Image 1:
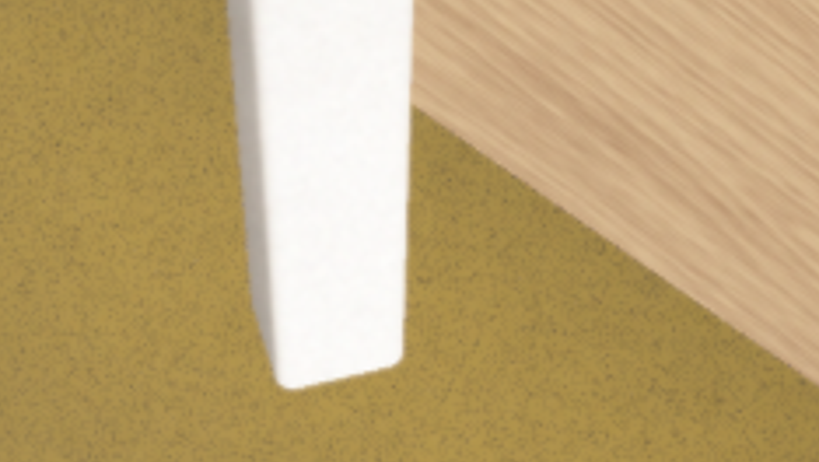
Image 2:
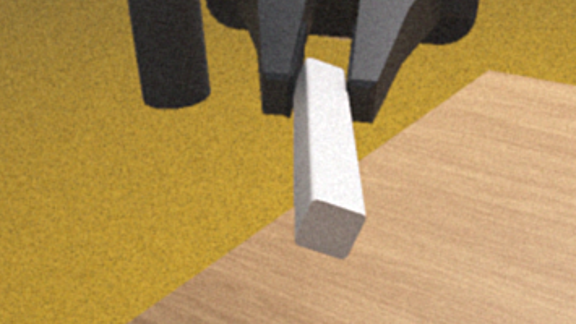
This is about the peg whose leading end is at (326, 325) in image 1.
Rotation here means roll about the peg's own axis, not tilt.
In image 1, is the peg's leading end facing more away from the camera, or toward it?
away
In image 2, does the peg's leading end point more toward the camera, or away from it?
toward
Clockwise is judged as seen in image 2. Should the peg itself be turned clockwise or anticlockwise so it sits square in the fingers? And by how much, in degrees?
18° anticlockwise
